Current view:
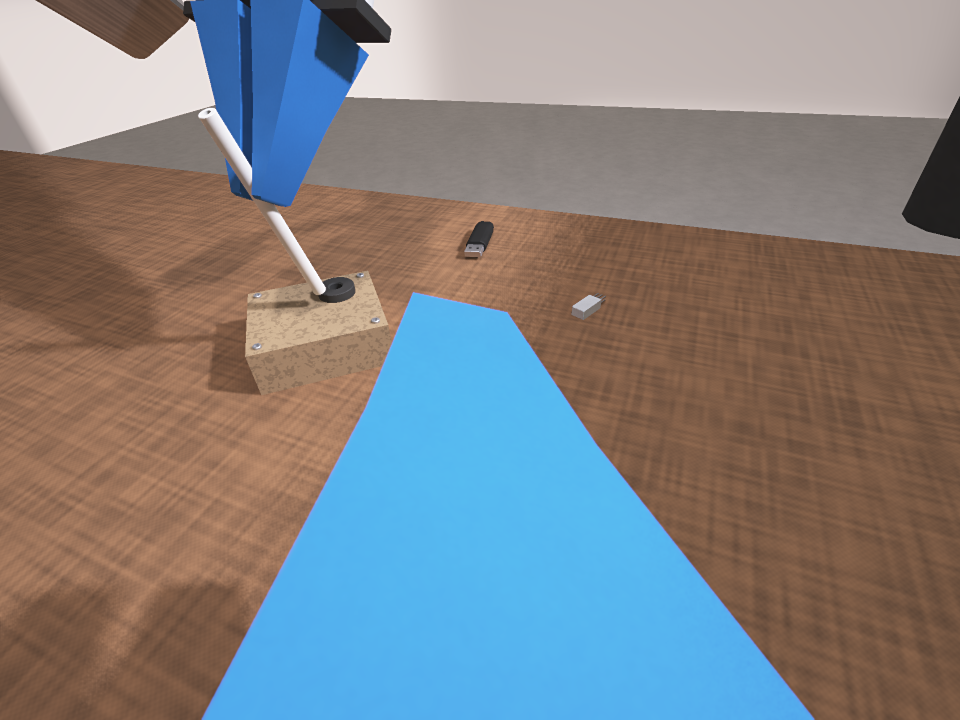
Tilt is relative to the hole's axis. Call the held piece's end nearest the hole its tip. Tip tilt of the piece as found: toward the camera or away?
As found, the tip is tilted 14.6° away from the camera.
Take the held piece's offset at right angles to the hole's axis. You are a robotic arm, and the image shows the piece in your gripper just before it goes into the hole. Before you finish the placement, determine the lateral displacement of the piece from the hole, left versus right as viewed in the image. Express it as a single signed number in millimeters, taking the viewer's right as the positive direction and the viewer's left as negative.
-8.7 mm
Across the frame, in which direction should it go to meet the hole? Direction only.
right
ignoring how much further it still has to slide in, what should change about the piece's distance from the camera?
make it farther
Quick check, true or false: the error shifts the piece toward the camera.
True
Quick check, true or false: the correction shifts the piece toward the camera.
False
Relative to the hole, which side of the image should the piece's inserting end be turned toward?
Left
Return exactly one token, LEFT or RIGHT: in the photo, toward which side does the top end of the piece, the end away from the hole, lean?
LEFT
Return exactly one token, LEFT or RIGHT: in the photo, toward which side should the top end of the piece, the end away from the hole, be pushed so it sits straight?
RIGHT
